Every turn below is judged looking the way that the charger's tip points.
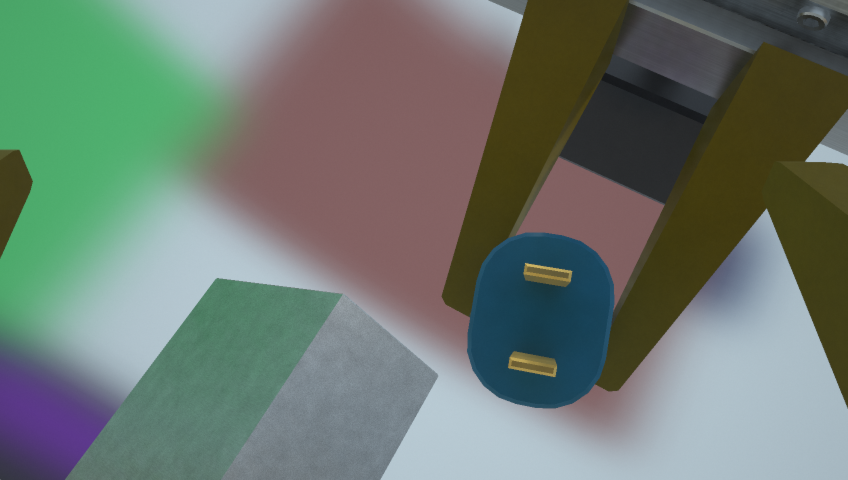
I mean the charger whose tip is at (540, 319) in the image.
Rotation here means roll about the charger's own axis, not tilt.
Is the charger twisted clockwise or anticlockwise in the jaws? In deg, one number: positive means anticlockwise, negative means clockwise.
-18
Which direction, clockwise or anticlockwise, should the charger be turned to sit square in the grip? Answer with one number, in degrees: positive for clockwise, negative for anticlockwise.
-18
